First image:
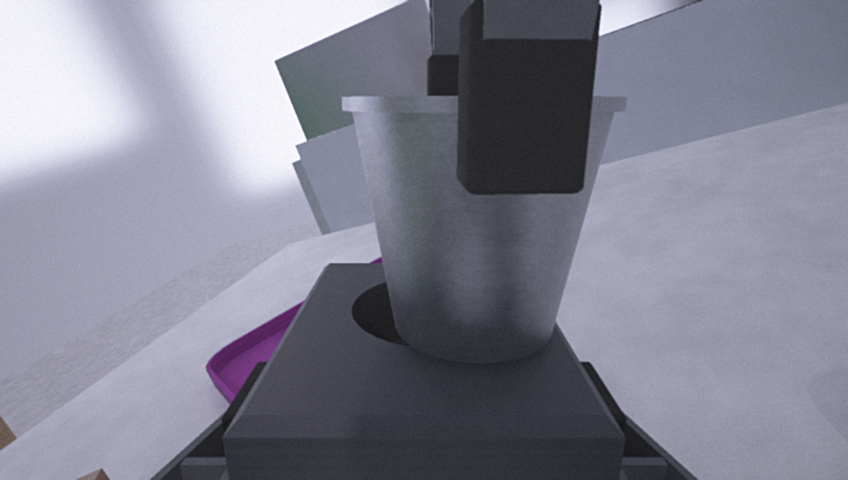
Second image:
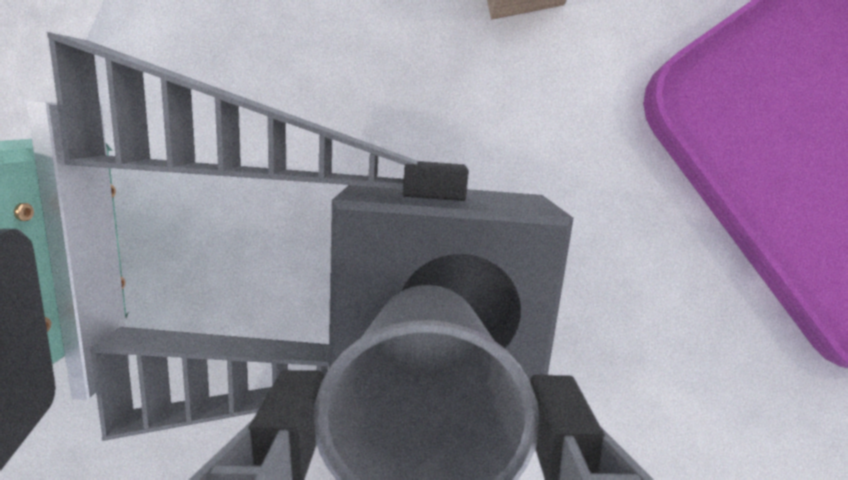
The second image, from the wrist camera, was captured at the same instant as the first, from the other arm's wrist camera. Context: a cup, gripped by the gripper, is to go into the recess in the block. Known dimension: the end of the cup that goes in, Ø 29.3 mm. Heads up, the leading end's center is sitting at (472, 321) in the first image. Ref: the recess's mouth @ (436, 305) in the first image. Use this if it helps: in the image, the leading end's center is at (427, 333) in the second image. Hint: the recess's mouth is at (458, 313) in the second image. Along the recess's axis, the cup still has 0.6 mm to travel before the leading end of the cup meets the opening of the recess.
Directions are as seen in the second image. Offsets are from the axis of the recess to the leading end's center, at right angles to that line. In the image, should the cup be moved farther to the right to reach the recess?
Yes

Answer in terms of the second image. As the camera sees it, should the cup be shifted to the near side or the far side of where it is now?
the near side

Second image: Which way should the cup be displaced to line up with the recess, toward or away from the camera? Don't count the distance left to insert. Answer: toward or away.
toward

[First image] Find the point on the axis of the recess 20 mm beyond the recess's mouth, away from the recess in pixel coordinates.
(436, 211)

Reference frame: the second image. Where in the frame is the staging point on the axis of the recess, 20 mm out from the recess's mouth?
(463, 348)

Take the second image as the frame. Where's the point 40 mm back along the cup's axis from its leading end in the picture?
(425, 426)

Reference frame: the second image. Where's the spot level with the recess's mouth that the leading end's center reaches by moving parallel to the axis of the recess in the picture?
(427, 332)

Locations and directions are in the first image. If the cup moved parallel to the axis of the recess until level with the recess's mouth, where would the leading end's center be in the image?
(472, 324)
